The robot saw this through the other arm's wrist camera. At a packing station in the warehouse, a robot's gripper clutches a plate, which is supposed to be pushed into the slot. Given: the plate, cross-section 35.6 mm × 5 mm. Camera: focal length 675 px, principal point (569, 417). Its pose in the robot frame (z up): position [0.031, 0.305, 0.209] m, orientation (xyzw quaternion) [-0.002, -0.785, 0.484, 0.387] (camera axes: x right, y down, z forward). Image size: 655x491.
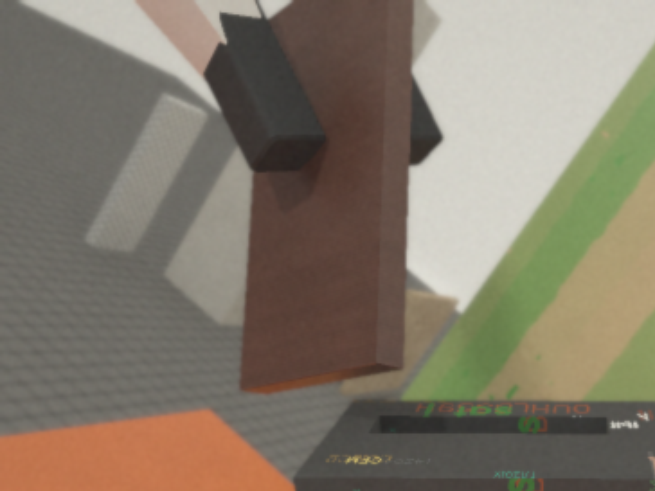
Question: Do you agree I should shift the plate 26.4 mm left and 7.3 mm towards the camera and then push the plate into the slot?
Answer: Not yet. That move goes the wrong way. Swing the plate's rear end 7° left and 30° towards the camera, pivoting on its tip. Roll it 36° counterclockwise, as seen from its rear end. Move the plate 26.4 mm right and 7.3 mm towards the camera. Then slide it straight in.
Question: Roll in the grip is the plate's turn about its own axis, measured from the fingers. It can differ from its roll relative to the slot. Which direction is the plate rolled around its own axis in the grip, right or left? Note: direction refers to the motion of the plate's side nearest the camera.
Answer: Right
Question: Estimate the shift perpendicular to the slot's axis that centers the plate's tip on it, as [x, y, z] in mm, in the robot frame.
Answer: [-19.2, 10.7, 16.4]
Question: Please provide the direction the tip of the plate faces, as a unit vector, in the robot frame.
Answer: [-0.29, 0.63, -0.72]
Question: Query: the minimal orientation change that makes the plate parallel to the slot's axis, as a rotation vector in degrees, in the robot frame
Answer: [-22, 11, 19]
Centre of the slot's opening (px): (490, 424)
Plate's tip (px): (314, 381)
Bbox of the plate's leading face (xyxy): [239, 364, 403, 394]
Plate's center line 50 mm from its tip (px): (328, 86)
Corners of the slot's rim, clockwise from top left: (379, 415), (606, 416), (609, 434), (367, 433)
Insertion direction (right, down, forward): [-0.01, 0.92, 0.39]
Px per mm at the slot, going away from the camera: 2.6
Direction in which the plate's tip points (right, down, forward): [0.01, 0.99, -0.13]
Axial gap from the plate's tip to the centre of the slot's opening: 7.1 mm
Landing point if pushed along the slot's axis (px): (321, 422)
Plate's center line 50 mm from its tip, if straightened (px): (260, 13)
